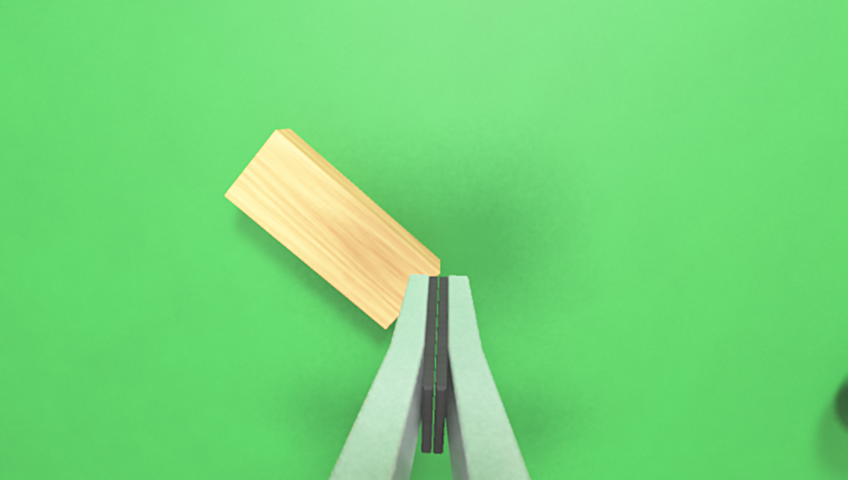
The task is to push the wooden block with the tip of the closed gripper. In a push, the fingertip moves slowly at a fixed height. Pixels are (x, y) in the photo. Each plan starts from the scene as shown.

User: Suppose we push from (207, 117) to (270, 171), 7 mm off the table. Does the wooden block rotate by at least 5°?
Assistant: No.

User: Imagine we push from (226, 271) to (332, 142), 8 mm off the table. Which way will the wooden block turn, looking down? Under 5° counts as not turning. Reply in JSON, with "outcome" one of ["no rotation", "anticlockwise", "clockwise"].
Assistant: {"outcome": "clockwise"}

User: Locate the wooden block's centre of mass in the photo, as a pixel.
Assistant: (338, 229)

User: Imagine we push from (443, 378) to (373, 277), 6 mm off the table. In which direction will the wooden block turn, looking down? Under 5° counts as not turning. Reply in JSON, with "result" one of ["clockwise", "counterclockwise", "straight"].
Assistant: {"result": "straight"}

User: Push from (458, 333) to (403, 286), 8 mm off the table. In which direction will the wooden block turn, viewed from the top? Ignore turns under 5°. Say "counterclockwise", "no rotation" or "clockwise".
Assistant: no rotation

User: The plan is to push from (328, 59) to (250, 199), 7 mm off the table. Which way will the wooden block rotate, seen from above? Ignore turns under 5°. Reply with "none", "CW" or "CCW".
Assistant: CCW

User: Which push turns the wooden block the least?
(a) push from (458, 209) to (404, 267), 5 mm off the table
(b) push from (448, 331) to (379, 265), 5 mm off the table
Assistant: (b)

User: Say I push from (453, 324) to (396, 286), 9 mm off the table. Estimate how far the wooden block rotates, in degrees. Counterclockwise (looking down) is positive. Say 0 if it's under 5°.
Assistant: 0

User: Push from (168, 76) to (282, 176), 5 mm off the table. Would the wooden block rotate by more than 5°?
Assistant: No

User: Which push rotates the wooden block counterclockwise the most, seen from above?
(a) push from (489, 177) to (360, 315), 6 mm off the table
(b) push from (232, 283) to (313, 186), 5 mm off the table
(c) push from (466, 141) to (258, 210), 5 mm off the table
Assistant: (c)
